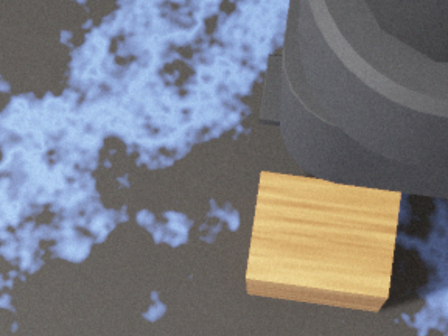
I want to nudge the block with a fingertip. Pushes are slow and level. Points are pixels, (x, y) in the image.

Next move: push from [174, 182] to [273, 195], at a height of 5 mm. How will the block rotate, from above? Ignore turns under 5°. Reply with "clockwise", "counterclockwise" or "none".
clockwise
